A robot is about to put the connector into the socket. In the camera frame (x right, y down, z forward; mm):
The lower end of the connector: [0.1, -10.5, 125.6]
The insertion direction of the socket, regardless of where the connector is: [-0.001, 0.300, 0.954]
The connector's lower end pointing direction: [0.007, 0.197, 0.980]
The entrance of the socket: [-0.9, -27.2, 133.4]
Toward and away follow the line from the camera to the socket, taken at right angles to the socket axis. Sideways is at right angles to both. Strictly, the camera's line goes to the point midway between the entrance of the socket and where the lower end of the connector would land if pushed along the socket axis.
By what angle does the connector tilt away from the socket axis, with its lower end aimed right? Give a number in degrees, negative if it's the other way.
0.5
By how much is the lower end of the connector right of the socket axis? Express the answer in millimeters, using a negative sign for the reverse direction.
1.0
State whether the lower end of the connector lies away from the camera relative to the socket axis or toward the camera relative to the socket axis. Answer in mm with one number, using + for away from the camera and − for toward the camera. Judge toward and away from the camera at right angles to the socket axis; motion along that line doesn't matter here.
-18.2
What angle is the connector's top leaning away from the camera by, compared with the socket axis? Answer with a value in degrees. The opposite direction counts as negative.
-6.0
